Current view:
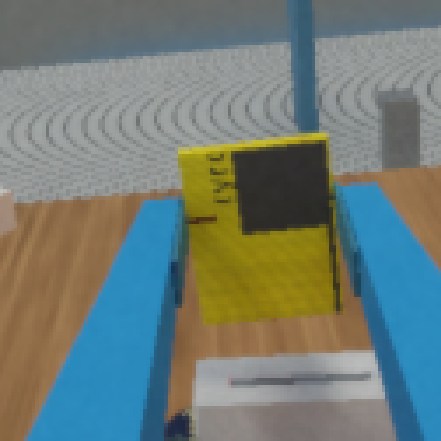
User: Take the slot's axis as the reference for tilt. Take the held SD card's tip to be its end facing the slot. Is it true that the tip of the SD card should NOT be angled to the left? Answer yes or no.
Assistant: no
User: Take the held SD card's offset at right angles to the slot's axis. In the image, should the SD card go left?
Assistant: No
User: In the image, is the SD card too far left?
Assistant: Yes
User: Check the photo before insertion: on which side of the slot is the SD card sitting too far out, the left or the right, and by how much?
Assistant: The left, 4 mm
